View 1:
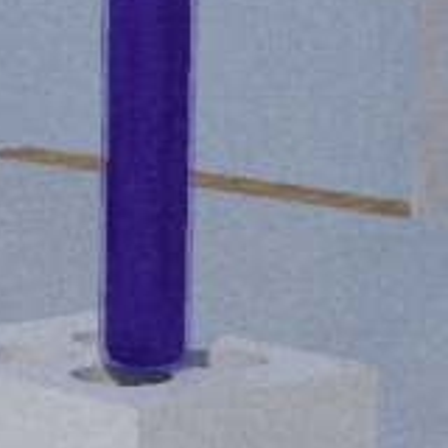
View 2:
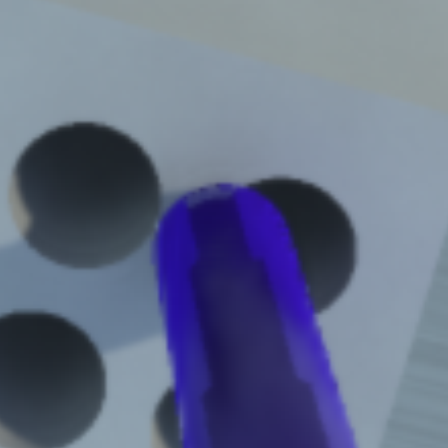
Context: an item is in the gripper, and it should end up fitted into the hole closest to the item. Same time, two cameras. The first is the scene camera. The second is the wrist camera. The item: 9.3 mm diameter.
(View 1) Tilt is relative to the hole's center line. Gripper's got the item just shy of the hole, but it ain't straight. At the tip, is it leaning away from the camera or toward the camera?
Away
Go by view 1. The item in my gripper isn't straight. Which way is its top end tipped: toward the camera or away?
Toward the camera.
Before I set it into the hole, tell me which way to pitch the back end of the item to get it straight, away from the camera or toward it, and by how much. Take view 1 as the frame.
Away from the camera by 5.6°
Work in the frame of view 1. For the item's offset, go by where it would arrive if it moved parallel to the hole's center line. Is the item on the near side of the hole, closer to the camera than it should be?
No
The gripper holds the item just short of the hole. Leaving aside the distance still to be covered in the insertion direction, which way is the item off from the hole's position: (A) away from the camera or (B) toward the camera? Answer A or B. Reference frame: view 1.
A
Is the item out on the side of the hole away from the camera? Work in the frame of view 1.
Yes
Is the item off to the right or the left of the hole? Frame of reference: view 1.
It's off to the right.
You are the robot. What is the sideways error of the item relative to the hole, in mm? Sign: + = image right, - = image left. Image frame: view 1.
+2.2 mm
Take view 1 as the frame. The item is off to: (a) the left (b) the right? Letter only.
b
